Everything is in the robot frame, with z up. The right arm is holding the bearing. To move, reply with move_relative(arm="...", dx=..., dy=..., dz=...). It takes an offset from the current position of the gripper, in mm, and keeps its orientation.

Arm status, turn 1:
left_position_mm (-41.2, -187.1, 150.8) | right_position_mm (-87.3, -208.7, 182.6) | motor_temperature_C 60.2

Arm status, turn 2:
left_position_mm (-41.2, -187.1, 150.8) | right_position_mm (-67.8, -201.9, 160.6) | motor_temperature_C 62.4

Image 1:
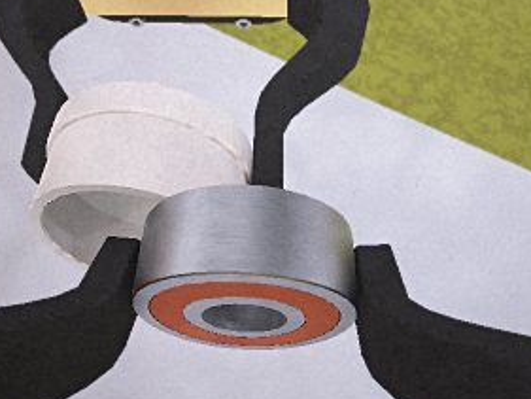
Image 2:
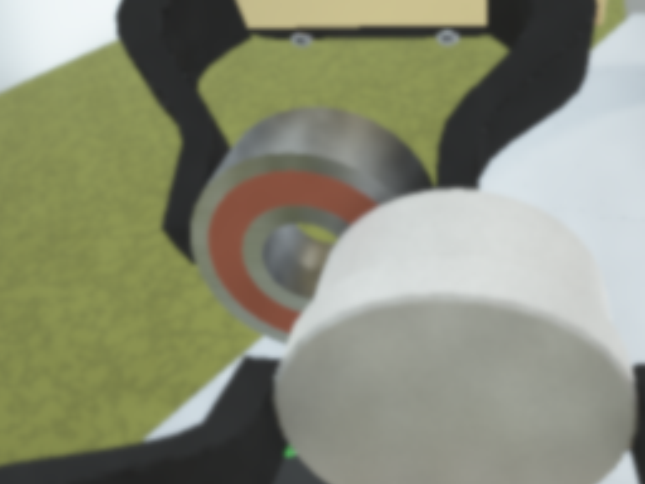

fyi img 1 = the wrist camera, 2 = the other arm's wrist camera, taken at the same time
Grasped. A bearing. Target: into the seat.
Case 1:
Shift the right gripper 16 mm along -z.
move_relative(arm="right", dx=0.0, dy=0.0, dz=-16.0)
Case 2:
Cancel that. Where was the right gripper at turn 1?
(-87.3, -208.7, 182.6)
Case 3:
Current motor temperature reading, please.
62.4 C
